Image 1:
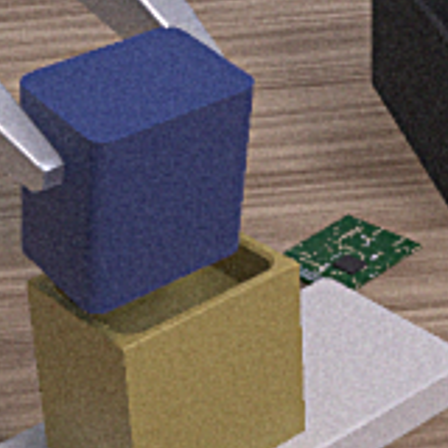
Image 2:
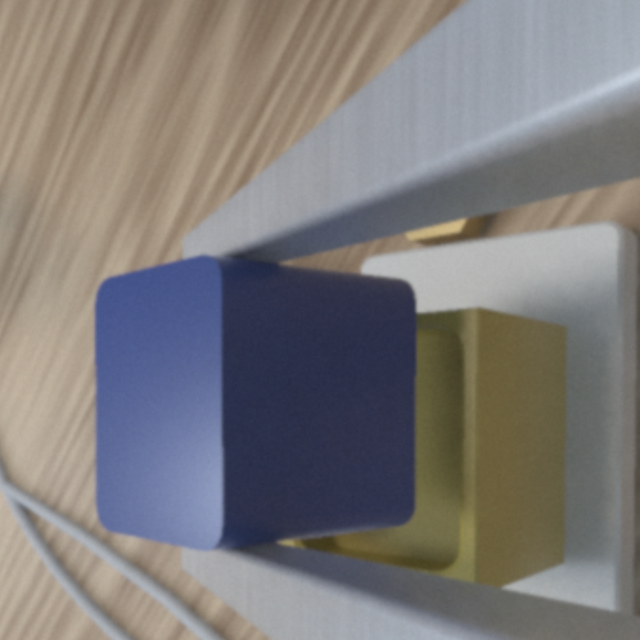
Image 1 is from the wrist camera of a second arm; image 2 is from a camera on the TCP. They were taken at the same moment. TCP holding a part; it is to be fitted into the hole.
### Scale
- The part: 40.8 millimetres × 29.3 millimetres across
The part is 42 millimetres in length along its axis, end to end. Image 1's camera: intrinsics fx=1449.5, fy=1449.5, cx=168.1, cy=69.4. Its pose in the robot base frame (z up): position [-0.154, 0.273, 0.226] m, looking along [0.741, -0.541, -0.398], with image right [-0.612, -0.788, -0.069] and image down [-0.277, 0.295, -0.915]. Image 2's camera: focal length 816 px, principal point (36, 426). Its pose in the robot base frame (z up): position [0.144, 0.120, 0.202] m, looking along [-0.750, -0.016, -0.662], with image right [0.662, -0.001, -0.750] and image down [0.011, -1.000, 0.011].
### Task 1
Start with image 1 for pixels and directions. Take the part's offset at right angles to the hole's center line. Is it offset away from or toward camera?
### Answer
Toward

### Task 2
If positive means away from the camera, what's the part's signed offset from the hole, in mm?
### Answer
-5 mm

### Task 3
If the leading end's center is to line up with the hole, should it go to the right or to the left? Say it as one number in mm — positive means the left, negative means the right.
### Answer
-6

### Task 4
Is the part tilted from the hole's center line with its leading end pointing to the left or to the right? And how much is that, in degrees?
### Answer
Left, 6°

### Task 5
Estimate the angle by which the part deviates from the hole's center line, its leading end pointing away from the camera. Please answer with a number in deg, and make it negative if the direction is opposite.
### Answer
+8

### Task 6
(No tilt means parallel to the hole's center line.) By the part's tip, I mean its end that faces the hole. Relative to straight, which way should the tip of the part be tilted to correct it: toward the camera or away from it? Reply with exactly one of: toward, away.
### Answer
toward

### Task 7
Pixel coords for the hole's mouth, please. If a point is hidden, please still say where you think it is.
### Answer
(162, 270)

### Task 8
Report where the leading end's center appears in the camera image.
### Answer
(130, 245)

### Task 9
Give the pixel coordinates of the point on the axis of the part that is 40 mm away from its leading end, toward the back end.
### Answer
(137, 89)

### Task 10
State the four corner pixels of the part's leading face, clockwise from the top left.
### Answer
(13, 243), (163, 181), (246, 247), (92, 319)

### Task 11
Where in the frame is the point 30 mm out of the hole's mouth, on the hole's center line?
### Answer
(152, 150)

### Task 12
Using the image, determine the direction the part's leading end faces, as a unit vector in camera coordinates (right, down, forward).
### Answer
[-0.05, 0.85, 0.52]

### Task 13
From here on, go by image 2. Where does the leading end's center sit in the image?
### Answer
(339, 403)

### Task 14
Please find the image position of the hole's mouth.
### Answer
(370, 448)

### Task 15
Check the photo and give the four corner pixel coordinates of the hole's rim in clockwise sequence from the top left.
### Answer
(295, 339), (458, 327), (457, 575), (294, 552)

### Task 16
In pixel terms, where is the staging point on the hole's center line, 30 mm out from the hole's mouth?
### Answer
(280, 454)

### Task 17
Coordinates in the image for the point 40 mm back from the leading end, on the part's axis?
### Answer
(162, 404)

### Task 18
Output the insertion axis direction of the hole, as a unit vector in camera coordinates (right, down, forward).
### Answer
[0.75, -0.01, 0.66]

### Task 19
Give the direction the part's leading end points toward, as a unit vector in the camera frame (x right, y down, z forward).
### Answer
[0.86, -0.02, 0.51]

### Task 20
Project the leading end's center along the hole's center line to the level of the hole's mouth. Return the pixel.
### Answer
(367, 403)

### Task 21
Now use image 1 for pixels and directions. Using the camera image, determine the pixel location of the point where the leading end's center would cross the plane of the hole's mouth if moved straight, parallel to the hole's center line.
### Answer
(134, 285)
